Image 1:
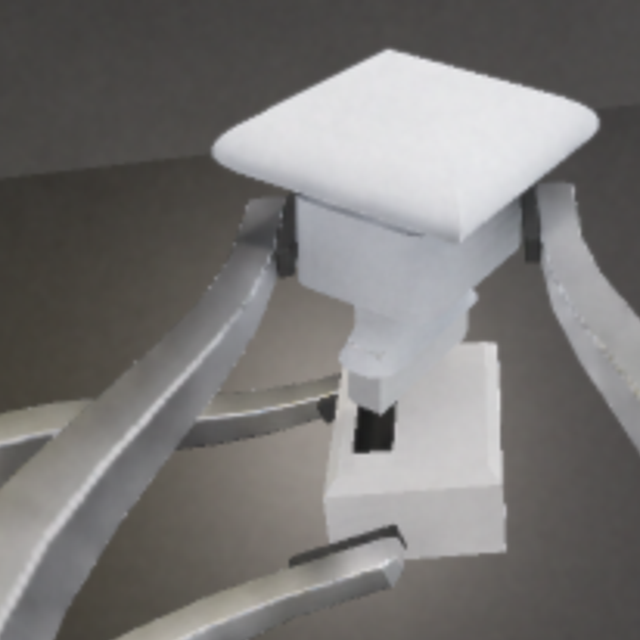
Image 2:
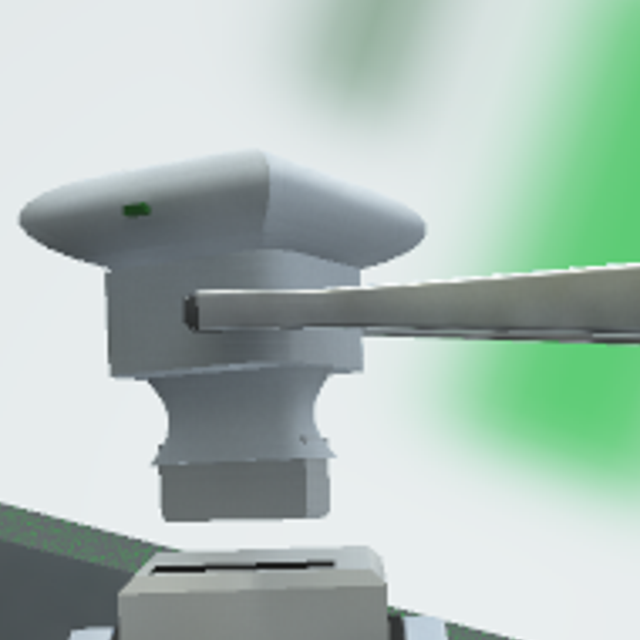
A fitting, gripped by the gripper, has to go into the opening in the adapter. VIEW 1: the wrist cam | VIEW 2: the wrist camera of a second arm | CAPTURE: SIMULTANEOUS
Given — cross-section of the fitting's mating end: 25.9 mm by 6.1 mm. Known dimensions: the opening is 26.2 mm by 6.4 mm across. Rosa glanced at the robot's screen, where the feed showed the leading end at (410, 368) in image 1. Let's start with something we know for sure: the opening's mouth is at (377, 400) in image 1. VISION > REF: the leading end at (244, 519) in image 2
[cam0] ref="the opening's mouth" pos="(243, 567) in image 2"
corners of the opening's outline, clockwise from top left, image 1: (364, 354), (401, 352), (393, 451), (351, 454)
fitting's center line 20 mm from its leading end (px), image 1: (412, 265)
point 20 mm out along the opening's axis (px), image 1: (367, 300)
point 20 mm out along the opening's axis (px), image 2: (237, 426)
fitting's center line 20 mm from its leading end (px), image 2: (238, 382)
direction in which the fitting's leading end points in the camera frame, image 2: [0.04, 1.00, 0.07]
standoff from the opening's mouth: 6 mm
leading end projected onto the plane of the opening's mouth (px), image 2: (246, 561)
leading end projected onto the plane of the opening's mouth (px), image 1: (412, 398)
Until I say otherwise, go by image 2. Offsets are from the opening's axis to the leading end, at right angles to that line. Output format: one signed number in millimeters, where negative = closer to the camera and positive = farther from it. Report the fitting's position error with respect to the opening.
6
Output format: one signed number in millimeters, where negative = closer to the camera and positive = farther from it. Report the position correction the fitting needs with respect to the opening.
-6
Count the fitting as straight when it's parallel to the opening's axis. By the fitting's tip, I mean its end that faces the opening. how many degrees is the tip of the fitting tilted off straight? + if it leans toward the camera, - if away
+5°
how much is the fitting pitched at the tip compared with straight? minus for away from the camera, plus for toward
+5°
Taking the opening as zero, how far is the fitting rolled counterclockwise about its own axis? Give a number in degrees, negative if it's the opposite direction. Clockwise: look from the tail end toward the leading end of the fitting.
-31
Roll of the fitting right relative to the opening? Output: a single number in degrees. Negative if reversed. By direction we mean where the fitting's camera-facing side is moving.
-31
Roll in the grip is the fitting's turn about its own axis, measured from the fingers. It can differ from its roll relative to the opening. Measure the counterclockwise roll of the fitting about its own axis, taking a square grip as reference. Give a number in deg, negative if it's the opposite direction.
-31
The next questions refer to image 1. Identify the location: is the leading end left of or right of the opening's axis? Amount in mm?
right, 6 mm
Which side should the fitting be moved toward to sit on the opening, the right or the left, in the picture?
left
